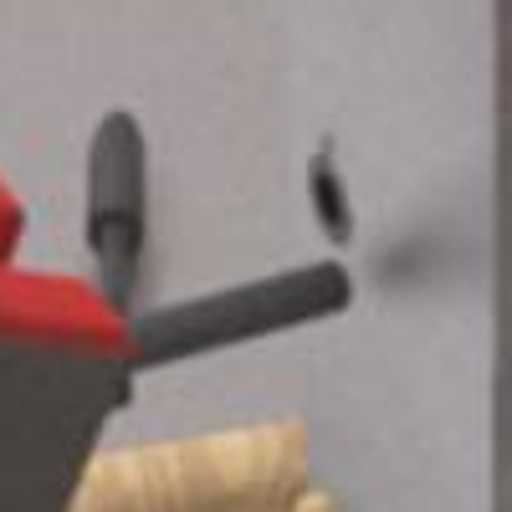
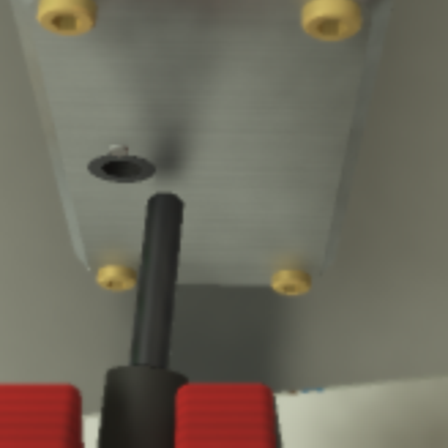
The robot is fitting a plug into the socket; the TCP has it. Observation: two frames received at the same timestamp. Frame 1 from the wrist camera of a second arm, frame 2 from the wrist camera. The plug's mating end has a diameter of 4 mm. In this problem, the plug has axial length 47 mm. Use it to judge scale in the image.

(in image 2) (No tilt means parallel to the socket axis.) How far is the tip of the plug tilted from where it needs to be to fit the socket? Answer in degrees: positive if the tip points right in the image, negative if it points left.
+3°

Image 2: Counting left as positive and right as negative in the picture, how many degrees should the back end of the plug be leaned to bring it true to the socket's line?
-3°

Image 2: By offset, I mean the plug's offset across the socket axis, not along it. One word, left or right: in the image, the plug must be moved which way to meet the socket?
left

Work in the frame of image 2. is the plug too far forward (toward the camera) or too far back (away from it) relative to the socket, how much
too far back, 4 mm

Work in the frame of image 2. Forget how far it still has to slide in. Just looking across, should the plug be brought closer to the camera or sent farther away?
closer

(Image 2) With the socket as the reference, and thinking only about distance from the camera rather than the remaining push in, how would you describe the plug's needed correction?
Closer to the camera
